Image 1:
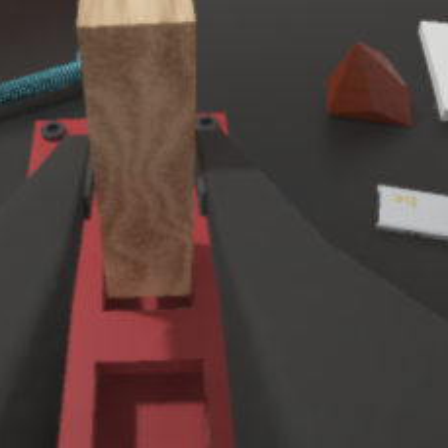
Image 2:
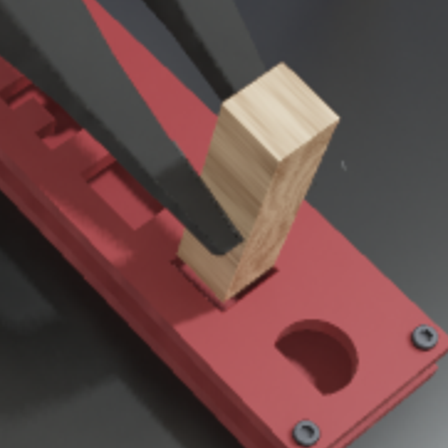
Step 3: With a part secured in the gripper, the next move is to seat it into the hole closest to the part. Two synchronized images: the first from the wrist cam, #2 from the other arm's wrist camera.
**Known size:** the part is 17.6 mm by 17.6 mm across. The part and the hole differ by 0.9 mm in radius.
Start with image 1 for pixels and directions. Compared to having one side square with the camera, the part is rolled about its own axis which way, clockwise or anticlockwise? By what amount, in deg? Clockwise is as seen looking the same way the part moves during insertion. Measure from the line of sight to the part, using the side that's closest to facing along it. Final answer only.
0.9 deg clockwise

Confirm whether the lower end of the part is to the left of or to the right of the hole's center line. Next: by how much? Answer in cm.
0.02 cm right

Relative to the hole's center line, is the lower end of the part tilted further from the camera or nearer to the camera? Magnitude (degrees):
3.1 deg nearer

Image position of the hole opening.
(148, 272)

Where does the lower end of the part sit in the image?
(148, 264)

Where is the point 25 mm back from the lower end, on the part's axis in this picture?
(145, 183)

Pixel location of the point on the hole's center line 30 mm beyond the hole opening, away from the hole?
(144, 182)

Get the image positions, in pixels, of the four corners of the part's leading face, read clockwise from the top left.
(109, 235), (186, 233), (191, 294), (107, 297)

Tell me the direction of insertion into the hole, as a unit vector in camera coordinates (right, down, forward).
[0.09, 0.75, 0.66]

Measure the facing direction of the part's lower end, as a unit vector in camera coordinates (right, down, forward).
[0.09, 0.78, 0.61]

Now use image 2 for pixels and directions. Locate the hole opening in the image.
(224, 265)

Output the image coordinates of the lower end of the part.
(225, 259)

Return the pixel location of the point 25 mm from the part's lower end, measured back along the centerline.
(243, 210)

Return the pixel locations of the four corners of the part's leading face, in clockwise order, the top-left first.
(177, 253), (227, 217), (273, 265), (223, 302)

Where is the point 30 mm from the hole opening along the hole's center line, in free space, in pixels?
(241, 201)

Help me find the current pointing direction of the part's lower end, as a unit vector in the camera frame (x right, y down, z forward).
[-0.06, 0.40, 0.92]

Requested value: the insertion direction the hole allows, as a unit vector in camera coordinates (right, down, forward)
[-0.03, 0.43, 0.90]

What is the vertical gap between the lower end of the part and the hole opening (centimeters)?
0.33

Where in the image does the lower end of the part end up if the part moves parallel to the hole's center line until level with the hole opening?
(223, 265)

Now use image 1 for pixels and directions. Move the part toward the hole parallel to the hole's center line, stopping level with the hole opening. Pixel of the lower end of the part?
(149, 272)
